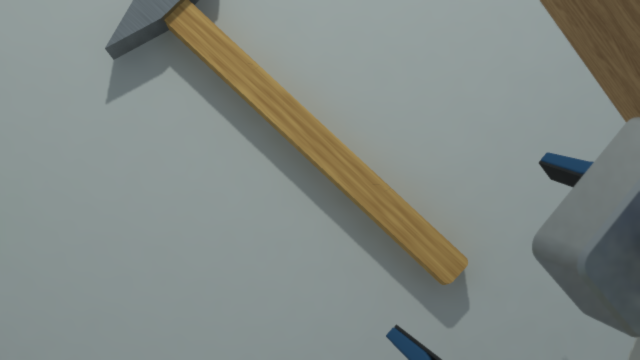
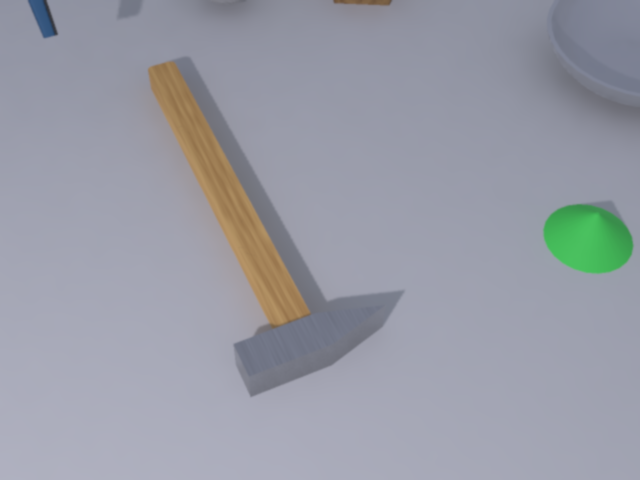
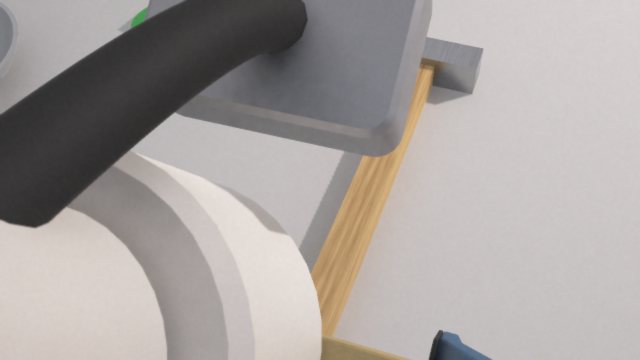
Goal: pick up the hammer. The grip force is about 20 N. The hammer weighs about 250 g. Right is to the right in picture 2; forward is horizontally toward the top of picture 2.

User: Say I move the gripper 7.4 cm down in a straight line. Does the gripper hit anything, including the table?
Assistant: Yes
